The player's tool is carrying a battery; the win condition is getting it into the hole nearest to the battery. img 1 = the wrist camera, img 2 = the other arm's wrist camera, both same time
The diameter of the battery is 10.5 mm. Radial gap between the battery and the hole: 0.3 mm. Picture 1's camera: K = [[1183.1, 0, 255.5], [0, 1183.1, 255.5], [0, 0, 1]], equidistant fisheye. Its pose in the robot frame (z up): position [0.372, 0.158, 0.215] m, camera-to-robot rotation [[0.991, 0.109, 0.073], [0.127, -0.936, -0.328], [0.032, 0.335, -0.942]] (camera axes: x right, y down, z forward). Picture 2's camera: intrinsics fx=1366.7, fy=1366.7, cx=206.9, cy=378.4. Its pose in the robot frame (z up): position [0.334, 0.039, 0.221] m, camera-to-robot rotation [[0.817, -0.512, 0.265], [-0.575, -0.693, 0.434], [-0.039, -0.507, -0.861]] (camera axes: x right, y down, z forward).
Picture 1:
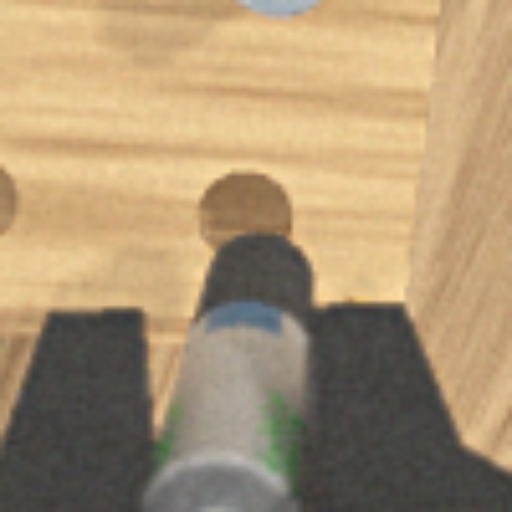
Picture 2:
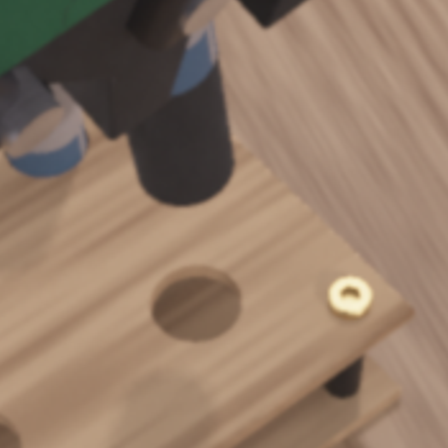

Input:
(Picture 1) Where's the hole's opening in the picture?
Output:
(245, 217)
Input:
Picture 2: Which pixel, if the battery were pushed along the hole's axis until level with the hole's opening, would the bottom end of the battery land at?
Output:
(196, 293)
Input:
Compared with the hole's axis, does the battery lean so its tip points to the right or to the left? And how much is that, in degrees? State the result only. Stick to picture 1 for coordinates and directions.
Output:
5.4° right
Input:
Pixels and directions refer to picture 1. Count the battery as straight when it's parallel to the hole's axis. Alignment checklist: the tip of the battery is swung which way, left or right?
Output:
right
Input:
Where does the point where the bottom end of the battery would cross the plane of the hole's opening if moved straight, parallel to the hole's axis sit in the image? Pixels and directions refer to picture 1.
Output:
(253, 208)
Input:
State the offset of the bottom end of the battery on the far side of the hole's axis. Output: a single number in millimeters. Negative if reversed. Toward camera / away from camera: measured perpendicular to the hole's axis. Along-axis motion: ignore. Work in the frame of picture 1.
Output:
-0.9
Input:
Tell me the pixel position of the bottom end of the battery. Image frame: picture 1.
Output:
(260, 281)
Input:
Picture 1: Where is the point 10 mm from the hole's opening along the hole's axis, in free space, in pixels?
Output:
(247, 245)
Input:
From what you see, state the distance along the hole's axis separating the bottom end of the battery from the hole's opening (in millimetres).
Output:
23.7
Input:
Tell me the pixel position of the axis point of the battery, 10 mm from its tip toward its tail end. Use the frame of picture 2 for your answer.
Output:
(173, 108)
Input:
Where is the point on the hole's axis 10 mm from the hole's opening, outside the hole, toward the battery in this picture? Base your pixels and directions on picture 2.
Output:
(192, 254)
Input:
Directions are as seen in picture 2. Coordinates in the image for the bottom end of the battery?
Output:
(186, 168)
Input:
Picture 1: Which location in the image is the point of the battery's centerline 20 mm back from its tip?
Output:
(245, 369)
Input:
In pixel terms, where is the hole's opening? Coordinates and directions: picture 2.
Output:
(196, 303)
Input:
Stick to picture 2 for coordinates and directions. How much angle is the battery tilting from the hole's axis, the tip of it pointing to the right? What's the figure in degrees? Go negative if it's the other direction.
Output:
4.4
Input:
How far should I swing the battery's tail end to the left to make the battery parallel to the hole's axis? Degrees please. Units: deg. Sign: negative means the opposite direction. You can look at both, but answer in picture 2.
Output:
-4.4
